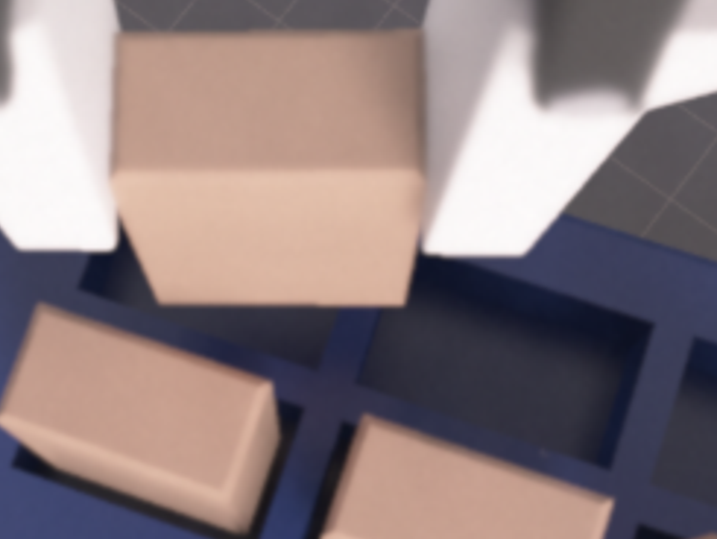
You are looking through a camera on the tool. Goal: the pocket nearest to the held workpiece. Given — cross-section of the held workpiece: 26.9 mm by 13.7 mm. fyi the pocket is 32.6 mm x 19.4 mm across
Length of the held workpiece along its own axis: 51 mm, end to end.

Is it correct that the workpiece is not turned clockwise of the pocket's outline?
Yes
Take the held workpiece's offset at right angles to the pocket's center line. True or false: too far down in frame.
True
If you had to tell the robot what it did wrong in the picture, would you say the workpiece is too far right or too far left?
I'd say it's too far right.
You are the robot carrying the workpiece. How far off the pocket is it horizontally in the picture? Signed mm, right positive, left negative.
+8.1 mm
